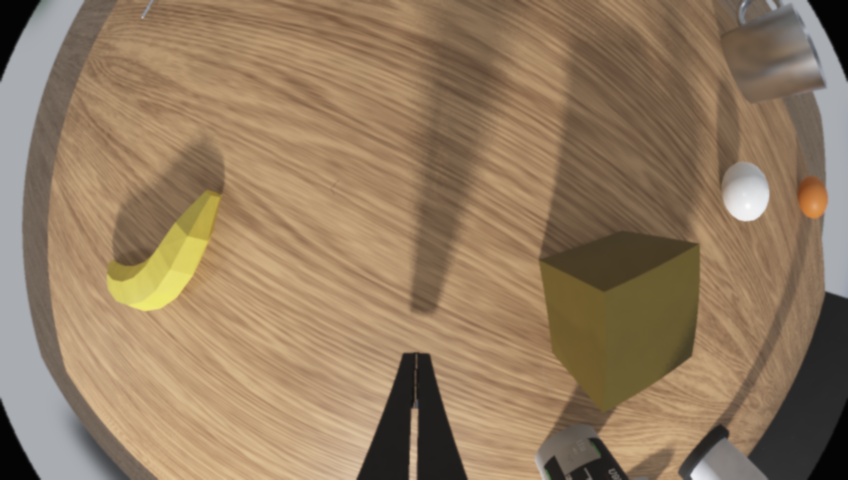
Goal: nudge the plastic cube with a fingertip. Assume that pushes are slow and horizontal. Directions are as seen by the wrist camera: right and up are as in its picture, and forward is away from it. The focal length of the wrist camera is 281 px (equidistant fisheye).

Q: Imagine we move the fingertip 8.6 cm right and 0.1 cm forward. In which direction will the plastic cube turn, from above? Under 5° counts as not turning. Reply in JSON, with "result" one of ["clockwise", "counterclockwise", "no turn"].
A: {"result": "counterclockwise"}
